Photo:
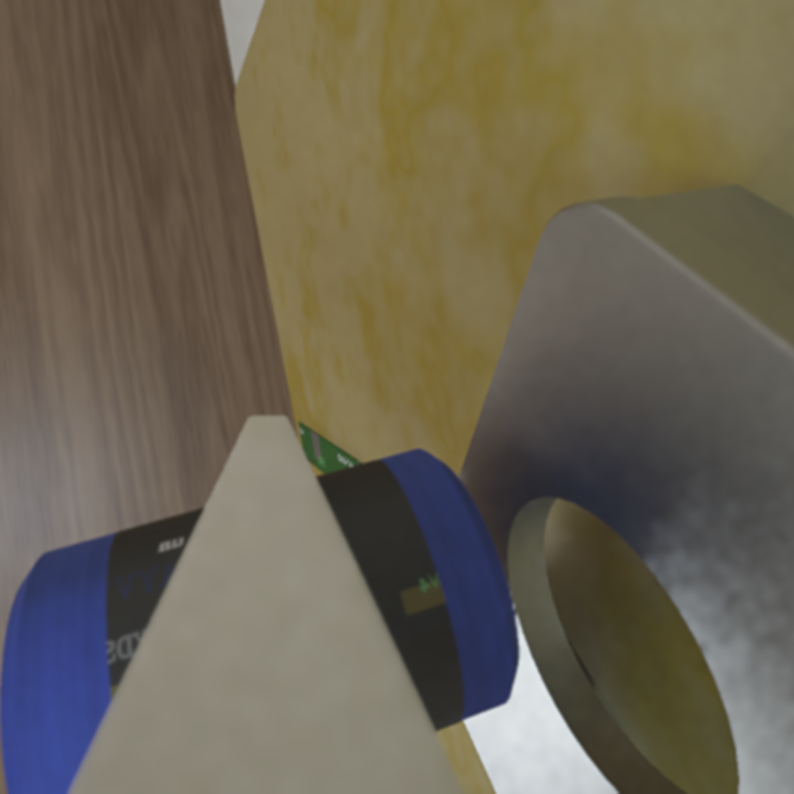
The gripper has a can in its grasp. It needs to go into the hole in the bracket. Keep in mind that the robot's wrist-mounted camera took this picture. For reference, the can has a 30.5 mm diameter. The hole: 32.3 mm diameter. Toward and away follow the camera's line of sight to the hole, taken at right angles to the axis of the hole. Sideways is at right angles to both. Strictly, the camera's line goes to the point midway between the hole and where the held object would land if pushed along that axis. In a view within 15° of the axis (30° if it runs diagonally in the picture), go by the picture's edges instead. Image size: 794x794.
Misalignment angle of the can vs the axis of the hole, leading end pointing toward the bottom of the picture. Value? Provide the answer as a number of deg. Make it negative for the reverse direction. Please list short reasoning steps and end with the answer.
Leading end at (465, 562)
50 mm back along its center line: (66, 692)
If it were straight, that would be at (54, 708)
The difference has a component of 17.2 px toward the top of the picture
At about 10.74 px/mm, that's 17.2 / 10.74 = 1.6 mm
Its back end leans asin(1.6 / 50) = 2° that way, so its leading end points toward the bottom of the picture
Final answer: 2
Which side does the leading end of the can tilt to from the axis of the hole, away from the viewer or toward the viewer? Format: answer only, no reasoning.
toward
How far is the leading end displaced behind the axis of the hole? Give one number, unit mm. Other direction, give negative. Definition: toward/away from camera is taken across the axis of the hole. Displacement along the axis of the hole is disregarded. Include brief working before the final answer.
Leading end at (465, 562), hole at (598, 649)
Gap along the axis ≈ 6.1 mm
Pushed straight in, it lands at (504, 548)
Its miss has a component of 42.3 px away from the viewer
Scale that way ≈ 3.99 px/mm
Offset = 42.3 / 3.99 = 10.6 mm
Final answer: 10.6
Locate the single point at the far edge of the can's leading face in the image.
(444, 578)
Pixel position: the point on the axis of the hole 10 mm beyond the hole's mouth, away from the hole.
(522, 683)
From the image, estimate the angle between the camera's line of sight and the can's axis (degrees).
73°
